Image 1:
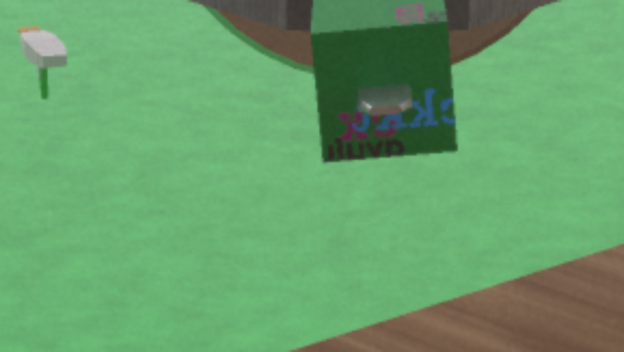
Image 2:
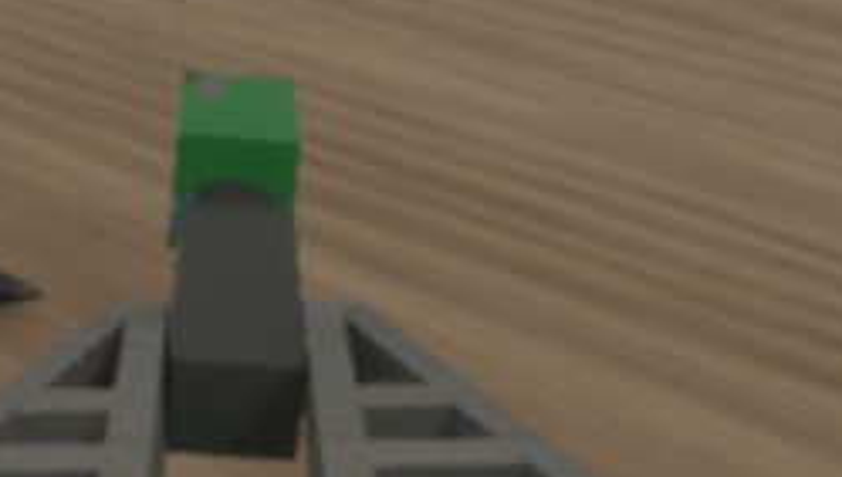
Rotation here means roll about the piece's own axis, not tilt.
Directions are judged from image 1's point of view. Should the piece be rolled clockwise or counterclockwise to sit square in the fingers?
clockwise
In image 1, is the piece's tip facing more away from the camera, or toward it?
toward
